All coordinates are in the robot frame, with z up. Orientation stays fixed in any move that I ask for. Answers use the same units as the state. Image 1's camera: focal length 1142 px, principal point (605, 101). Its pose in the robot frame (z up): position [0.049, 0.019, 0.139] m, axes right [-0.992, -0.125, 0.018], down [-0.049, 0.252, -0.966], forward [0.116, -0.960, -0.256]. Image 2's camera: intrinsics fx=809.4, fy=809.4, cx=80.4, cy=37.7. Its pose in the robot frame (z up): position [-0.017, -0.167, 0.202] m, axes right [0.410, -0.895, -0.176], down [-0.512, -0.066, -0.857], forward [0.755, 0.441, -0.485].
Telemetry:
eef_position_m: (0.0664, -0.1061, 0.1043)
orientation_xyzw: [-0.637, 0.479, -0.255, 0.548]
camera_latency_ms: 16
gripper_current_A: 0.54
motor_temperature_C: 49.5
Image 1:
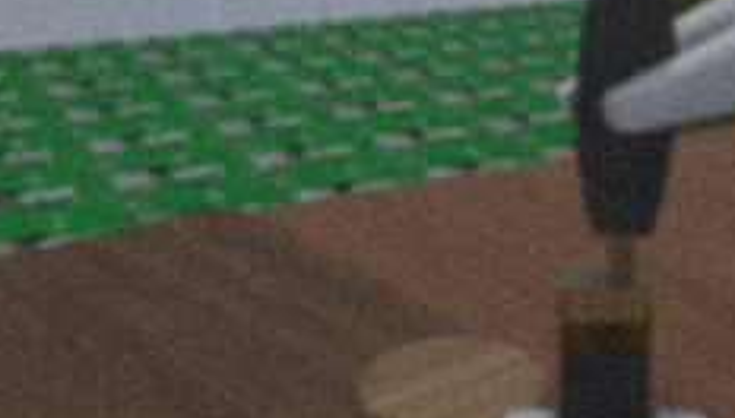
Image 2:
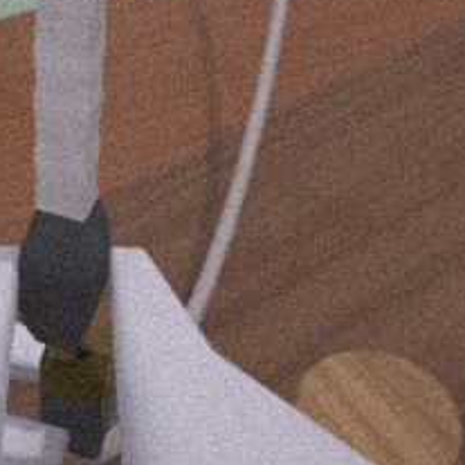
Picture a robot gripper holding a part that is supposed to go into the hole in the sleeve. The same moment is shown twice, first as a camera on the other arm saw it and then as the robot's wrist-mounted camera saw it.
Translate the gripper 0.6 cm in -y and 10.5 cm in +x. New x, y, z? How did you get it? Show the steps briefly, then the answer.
Now at (0.0664, -0.1061, 0.1043)
Move by (0.1050, -0.0060, 0.0000)
x: 0.0664 + 0.1050 = 0.1714
y: -0.1061 - 0.0060 = -0.1121
z: 0.1043 + 0.0000 = 0.1043
Answer: (0.1714, -0.1121, 0.1043)
